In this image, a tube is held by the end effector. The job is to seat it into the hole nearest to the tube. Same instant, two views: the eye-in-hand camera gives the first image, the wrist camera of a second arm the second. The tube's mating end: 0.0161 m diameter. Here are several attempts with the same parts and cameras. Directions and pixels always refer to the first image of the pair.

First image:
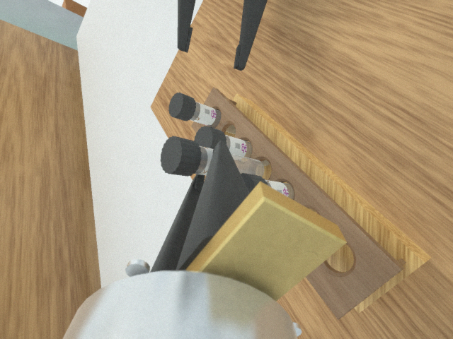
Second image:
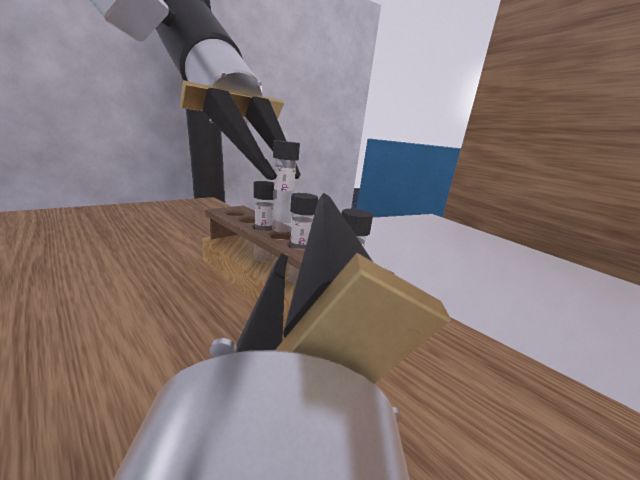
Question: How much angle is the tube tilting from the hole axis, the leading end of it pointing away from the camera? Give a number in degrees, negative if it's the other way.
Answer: 0
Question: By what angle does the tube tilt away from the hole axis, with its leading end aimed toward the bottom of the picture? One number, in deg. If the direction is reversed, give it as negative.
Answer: 0
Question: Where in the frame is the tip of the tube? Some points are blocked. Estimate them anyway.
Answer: (256, 171)
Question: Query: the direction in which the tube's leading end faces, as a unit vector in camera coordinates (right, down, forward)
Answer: [0.70, 0.12, 0.70]
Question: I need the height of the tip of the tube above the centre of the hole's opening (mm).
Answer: 4 mm

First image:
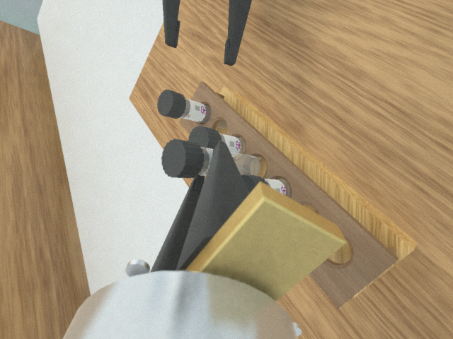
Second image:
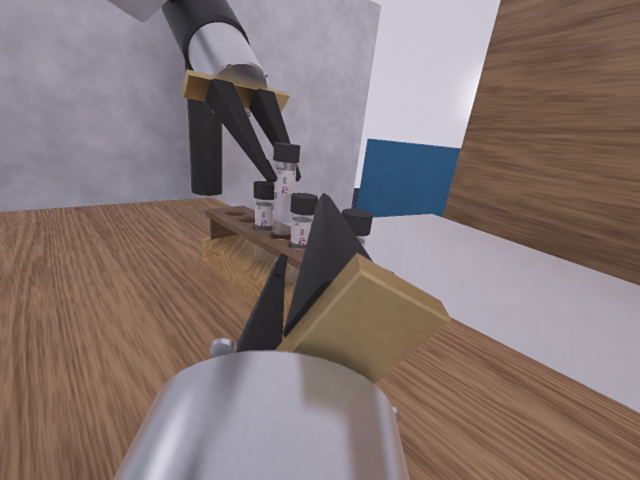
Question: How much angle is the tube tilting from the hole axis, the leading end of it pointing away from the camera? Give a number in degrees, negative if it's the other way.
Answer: 0
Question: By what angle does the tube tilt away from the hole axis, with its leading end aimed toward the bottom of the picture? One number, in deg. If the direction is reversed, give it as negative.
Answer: 0
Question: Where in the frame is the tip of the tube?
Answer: (252, 167)
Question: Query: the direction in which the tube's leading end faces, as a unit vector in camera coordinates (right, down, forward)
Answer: [0.64, 0.06, 0.76]
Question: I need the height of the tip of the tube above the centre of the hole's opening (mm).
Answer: 3 mm

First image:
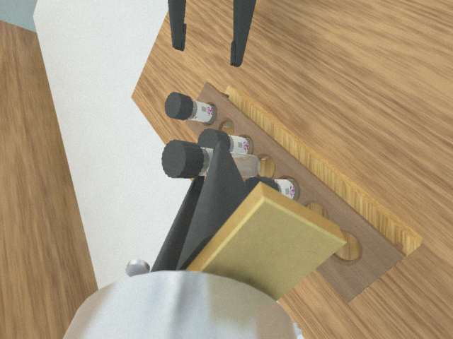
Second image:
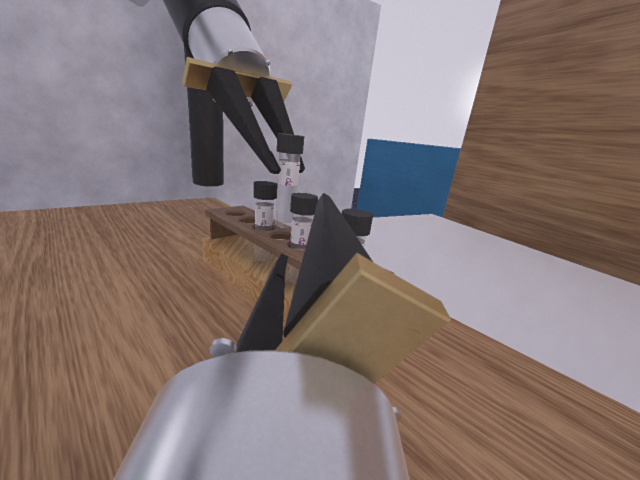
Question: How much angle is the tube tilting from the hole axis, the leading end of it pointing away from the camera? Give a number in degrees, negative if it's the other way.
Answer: 0
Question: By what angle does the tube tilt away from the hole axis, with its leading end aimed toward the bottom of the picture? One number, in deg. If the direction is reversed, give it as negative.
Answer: 2
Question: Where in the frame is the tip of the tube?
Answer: (252, 166)
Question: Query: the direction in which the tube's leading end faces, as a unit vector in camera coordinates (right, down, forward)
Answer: [0.64, 0.04, 0.76]
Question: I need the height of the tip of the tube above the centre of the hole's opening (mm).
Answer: 10 mm

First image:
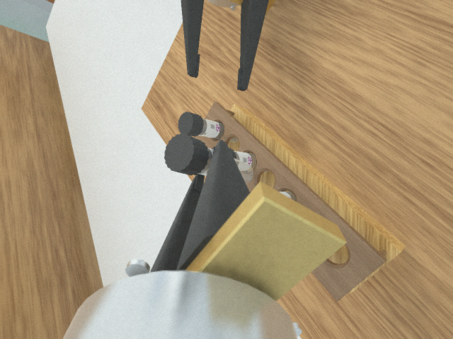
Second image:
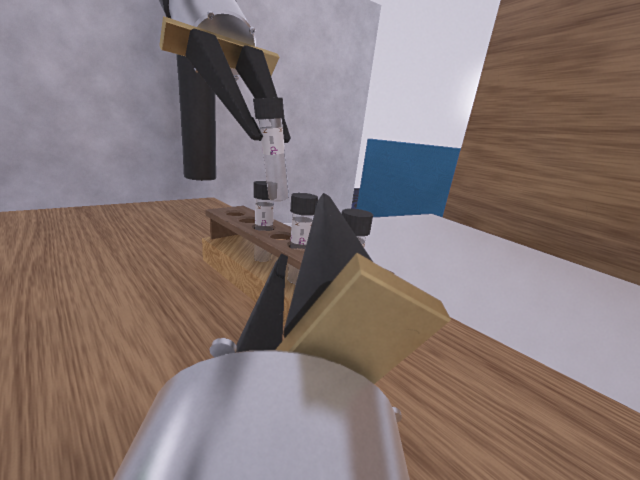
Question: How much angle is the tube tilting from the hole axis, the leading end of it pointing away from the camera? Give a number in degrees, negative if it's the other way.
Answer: 8
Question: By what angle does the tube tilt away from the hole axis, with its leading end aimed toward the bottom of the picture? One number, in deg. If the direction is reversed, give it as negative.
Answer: 7
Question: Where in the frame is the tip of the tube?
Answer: (244, 174)
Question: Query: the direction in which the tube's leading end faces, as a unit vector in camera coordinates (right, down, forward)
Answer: [0.52, 0.17, 0.83]
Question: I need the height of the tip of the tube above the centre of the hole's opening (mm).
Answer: 33 mm
